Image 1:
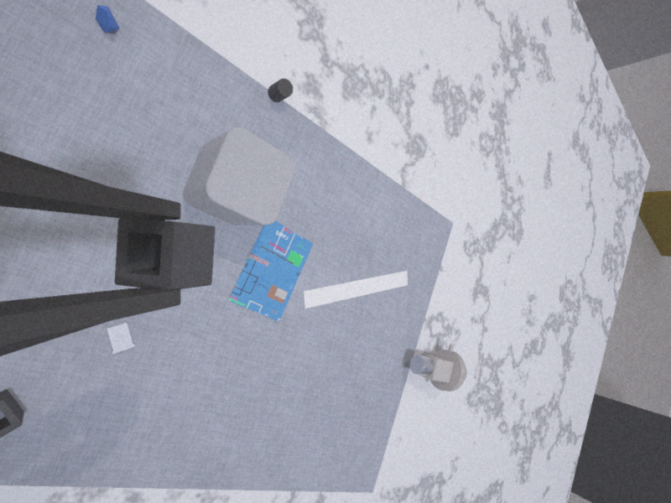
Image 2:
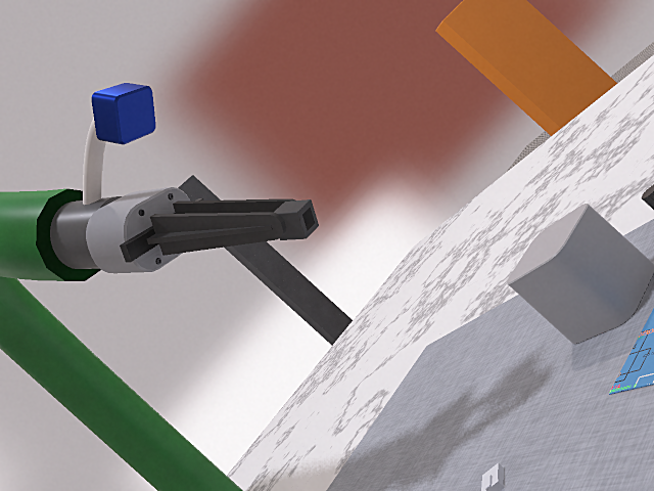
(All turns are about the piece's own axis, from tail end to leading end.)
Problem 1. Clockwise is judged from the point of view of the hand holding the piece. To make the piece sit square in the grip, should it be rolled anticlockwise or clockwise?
Anticlockwise
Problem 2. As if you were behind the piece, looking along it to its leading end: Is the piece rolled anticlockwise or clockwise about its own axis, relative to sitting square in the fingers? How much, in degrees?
Clockwise, 4.1 deg
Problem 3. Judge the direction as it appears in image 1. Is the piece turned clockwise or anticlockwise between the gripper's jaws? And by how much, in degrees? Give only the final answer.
Clockwise, 4.1 deg
